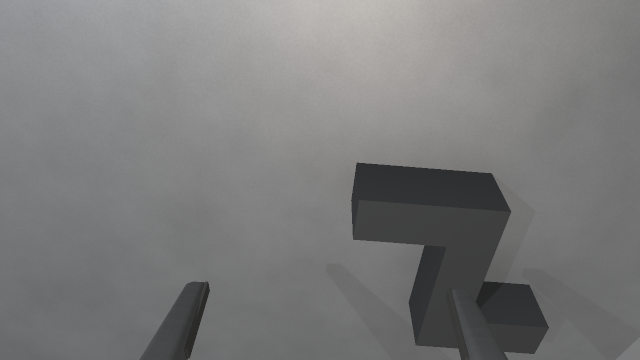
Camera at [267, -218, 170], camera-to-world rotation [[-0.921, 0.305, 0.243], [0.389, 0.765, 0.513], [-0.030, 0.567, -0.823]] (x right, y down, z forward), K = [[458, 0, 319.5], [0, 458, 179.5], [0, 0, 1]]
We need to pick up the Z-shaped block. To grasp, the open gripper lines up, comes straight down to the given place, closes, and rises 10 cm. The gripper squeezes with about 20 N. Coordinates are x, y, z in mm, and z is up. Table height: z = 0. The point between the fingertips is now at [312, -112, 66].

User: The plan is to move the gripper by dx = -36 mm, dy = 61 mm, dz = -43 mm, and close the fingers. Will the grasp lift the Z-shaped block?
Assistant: Yes
